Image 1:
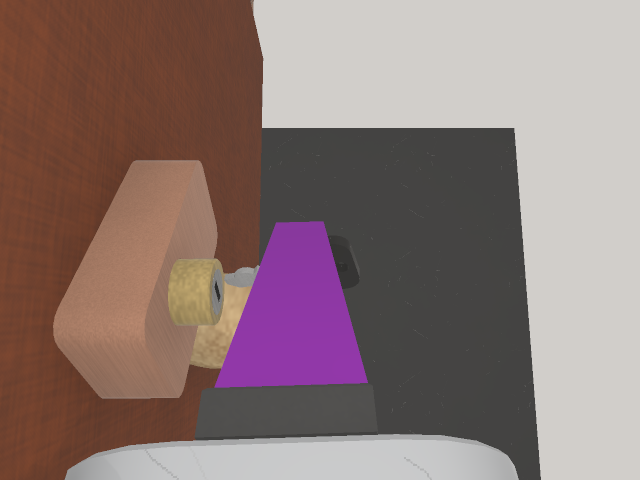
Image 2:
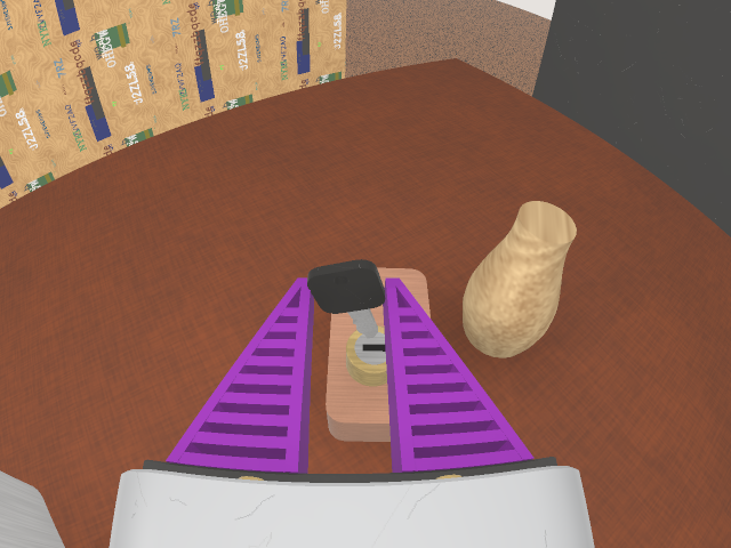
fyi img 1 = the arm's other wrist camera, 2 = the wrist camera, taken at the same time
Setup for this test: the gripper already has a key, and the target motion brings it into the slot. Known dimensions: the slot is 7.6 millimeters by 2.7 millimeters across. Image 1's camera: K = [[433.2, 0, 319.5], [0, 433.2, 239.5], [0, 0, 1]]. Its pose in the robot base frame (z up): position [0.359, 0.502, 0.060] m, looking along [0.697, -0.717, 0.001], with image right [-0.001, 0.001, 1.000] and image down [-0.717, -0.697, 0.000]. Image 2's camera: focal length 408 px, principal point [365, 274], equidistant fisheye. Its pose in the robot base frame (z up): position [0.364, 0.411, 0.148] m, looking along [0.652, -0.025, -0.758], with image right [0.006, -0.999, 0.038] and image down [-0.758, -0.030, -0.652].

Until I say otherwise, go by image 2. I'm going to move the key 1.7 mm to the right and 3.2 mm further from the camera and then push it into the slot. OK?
Not yet. That move goes the wrong way. Tilt the key's rear end 15 deg to the right and 5 deg further from the camera, pivoting on its tip. Move the key 1.7 mm to the right and 3.2 mm nearer to the camera. Then guide it straight in.
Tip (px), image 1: [226, 279]
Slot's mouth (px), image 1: [217, 291]
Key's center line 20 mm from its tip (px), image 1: [292, 269]
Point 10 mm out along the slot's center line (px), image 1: [253, 291]
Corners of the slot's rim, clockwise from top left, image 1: [215, 279], [220, 296], [218, 303], [214, 287]
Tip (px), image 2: [370, 335]
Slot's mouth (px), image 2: [373, 347]
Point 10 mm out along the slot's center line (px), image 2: [375, 331]
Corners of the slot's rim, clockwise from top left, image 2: [362, 343], [385, 344], [385, 351], [362, 350]
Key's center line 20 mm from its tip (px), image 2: [354, 303]
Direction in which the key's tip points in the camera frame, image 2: [0.24, 0.59, 0.77]
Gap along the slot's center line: 2.2 mm
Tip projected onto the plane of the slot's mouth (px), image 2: [369, 339]
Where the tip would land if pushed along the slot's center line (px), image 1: [218, 279]
